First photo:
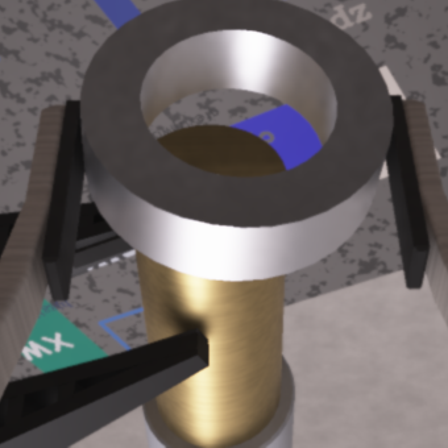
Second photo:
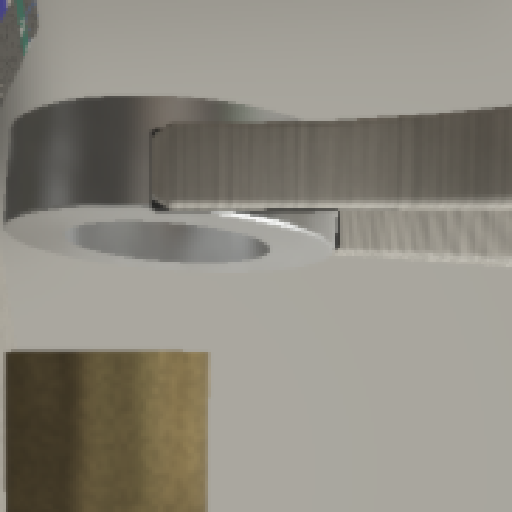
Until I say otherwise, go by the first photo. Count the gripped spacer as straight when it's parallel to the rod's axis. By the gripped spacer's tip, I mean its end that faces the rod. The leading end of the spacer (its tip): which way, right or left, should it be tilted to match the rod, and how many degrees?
Right, 5°
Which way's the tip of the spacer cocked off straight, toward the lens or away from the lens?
Away
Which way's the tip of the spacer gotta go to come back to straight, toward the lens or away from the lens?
Toward
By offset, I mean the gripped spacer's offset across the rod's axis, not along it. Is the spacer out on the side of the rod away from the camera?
No
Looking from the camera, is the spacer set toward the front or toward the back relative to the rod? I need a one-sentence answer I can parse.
It is set toward the front.
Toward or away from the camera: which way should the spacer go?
Away from the camera
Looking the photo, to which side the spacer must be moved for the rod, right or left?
Left
